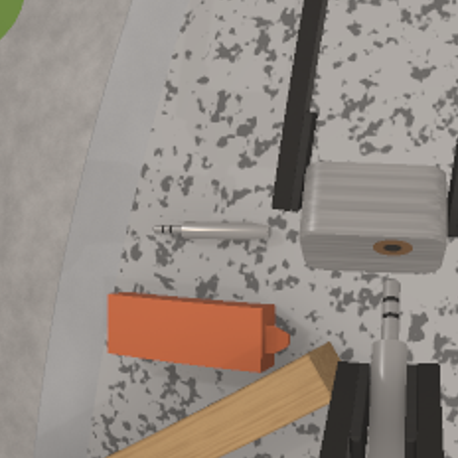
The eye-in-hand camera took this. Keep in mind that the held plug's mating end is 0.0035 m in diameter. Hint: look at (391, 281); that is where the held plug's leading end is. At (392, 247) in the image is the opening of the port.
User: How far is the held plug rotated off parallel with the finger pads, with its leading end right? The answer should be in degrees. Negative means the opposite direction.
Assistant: 0
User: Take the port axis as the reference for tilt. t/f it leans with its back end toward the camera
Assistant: true
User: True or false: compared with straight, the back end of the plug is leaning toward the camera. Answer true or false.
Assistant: true
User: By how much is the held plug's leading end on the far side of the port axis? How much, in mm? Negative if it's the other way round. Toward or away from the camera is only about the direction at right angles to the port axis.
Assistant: -2.3
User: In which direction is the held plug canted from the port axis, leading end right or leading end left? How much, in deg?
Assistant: 0 degrees
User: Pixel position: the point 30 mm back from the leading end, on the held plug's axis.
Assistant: (387, 425)
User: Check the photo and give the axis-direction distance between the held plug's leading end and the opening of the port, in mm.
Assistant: 8.3 mm
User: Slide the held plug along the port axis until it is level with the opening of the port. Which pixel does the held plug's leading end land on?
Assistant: (393, 243)
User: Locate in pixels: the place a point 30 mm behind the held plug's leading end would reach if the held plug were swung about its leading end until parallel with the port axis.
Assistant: (387, 429)
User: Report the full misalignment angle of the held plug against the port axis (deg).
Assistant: 8 degrees
